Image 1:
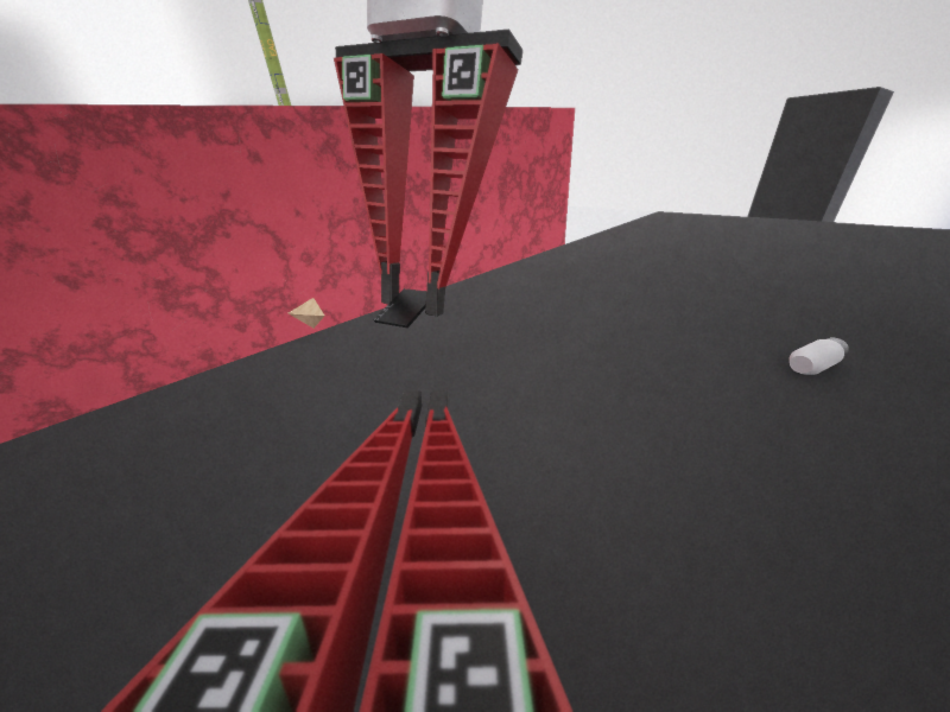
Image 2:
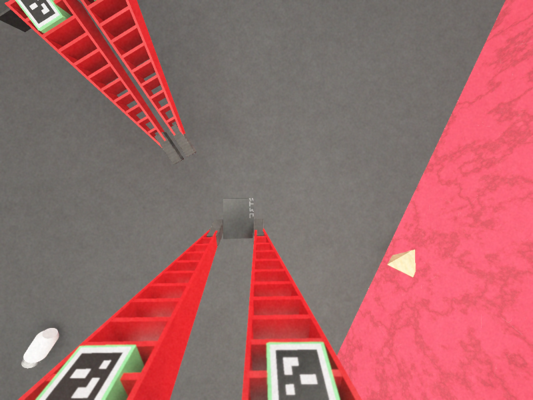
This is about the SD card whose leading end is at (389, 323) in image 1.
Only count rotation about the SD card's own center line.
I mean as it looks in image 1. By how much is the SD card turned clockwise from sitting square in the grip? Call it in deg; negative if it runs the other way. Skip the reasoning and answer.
-7
